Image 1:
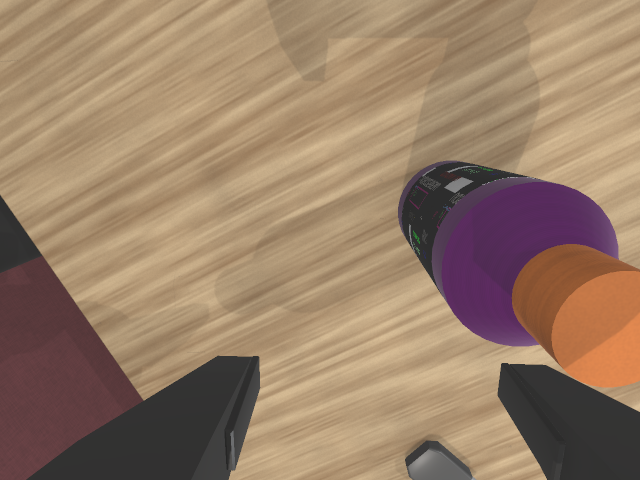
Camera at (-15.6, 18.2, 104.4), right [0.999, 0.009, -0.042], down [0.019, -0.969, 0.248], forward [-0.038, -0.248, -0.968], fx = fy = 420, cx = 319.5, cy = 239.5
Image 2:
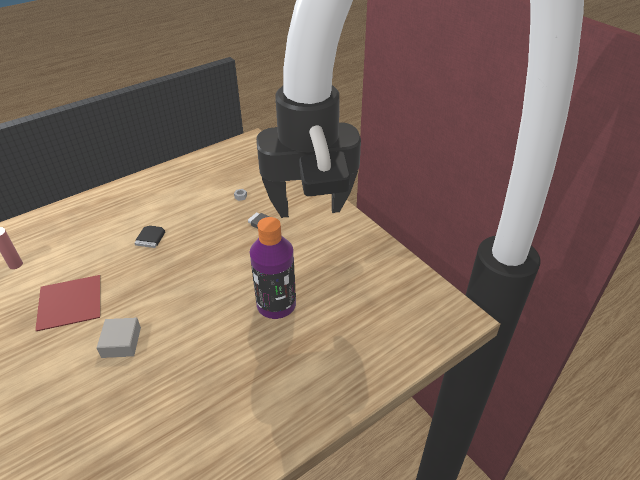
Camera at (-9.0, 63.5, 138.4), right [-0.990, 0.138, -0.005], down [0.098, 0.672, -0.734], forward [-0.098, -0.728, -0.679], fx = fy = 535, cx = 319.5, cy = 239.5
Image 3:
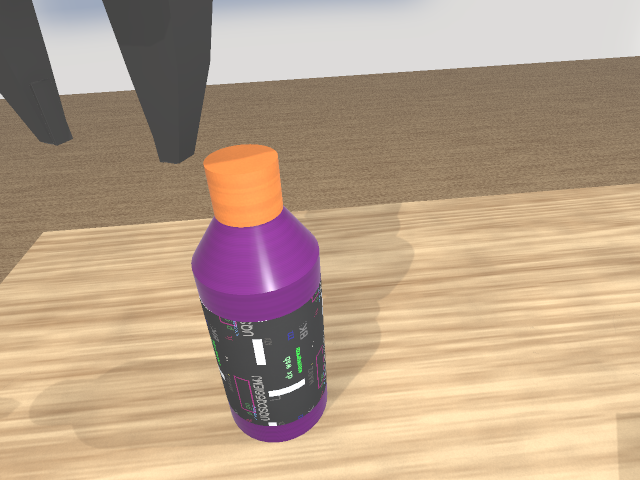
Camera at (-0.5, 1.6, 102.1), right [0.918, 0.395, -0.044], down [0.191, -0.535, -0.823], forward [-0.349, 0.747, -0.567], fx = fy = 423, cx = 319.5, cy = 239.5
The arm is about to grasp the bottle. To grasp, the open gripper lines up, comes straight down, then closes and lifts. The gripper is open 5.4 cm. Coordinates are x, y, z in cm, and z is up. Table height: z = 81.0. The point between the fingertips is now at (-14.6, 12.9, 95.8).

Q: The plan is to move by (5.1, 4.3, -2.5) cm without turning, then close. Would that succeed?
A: No.

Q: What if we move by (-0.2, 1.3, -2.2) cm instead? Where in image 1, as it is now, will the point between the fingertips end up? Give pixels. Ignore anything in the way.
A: (364, 288)

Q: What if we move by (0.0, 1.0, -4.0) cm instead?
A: (367, 277)

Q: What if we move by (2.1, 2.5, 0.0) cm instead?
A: (484, 274)

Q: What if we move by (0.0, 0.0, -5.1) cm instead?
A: (364, 292)
